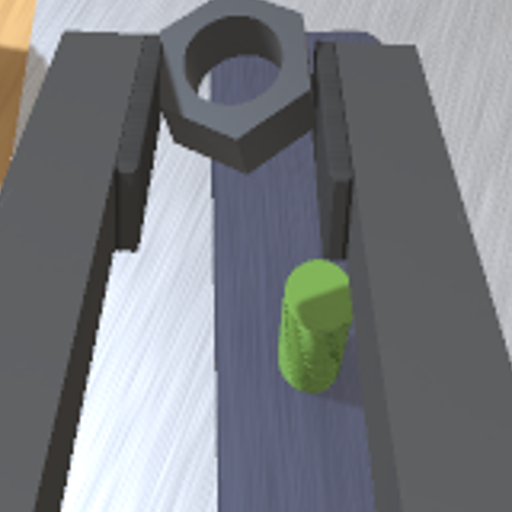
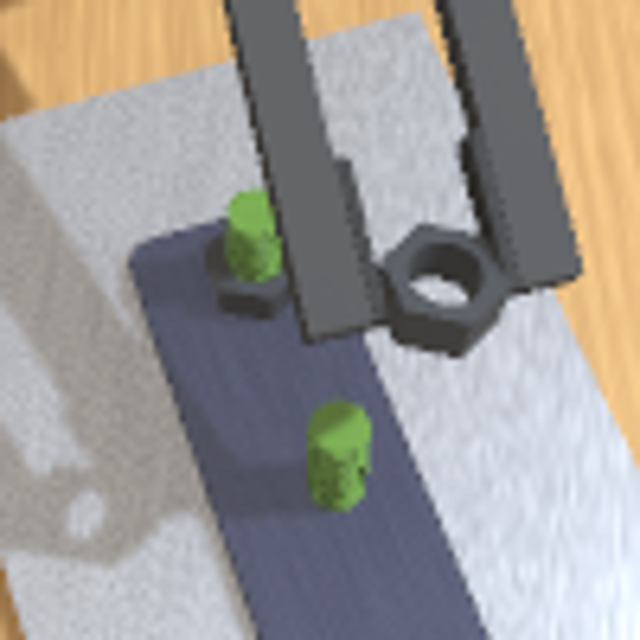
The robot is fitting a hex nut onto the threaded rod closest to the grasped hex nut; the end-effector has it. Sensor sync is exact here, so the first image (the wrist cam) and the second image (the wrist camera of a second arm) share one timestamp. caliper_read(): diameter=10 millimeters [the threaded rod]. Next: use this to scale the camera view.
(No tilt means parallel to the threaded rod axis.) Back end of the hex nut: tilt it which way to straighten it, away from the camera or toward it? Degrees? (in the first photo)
Away from the camera, 5°

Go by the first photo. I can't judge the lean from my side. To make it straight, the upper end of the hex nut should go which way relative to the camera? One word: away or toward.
away

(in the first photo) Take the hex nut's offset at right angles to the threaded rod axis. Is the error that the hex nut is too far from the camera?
Yes

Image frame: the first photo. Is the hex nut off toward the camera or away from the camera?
away from the camera

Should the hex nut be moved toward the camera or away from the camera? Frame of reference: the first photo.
toward the camera

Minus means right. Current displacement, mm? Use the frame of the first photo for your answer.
12.2 mm

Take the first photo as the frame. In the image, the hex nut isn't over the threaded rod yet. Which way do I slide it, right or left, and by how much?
Right, 12.2 mm

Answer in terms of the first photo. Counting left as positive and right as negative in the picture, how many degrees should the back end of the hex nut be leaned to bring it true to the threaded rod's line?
-8°
